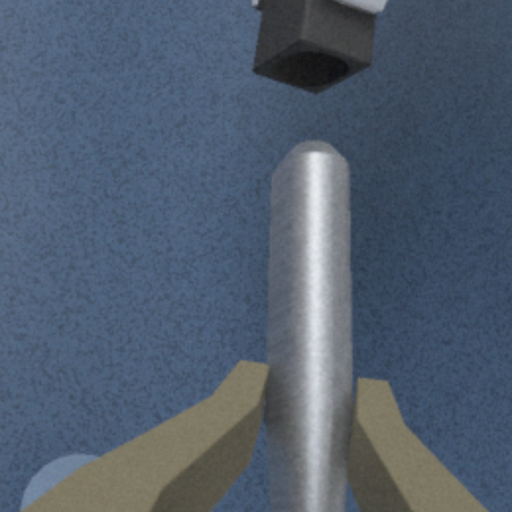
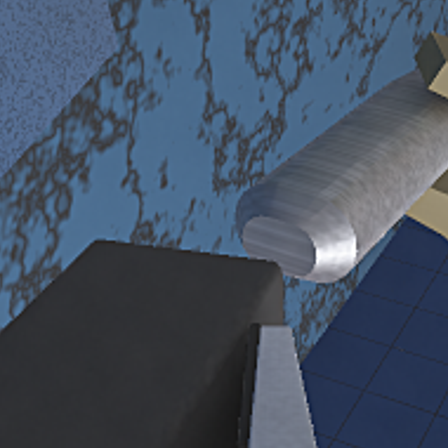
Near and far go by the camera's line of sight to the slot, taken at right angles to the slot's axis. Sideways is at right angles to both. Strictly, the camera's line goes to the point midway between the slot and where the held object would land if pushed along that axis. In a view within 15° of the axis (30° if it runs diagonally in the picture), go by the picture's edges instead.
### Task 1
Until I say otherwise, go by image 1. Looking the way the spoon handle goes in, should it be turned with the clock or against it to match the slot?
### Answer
With it
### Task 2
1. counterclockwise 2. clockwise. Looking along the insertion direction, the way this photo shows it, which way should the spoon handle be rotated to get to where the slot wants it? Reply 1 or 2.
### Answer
2
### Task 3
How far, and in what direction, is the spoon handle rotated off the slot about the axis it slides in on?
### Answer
5.3 degrees counterclockwise
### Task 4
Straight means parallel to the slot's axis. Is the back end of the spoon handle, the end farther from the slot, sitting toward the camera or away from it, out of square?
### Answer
Toward the camera
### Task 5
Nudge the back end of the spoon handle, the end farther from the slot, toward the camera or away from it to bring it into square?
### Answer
Away from it
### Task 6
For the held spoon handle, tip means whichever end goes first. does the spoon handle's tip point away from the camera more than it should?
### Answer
yes
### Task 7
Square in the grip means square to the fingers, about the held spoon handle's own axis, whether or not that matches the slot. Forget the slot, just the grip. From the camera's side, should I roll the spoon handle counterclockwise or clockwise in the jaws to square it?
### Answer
counterclockwise
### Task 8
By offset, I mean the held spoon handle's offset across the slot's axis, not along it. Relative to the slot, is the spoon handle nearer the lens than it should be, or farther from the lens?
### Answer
Nearer
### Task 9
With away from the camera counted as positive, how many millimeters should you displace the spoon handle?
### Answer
4.0 mm
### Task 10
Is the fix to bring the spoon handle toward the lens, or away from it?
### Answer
Away from the lens, 4.0 mm.
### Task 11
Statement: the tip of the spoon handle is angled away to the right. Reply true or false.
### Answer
false
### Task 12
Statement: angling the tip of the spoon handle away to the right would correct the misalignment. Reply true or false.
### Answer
true
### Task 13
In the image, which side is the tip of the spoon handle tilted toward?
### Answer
Left
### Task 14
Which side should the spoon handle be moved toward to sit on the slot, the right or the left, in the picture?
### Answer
left
